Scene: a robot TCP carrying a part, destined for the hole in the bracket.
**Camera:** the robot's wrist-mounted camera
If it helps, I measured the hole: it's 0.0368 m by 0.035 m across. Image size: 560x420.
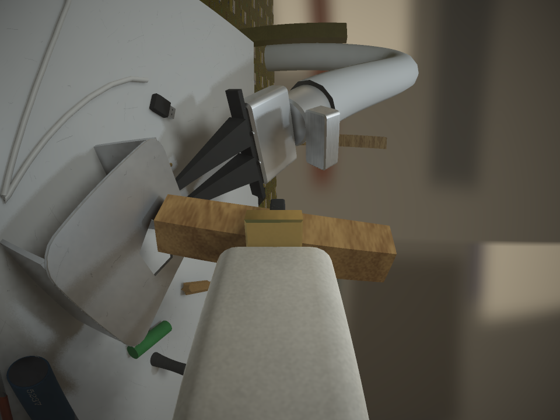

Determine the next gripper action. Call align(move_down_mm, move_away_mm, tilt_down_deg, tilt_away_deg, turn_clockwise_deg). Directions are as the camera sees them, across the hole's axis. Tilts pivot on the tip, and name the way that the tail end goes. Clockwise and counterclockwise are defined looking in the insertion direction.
align(15.2, 0.3, -3, -13, -15)
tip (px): (165, 223)
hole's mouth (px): (158, 246)
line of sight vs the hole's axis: 53°
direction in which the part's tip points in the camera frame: [-0.99, -0.14, -0.03]
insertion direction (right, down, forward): [-0.98, -0.06, 0.19]
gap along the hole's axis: 4 mm
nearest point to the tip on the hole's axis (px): (163, 247)
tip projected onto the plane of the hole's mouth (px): (160, 223)
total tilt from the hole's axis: 14°
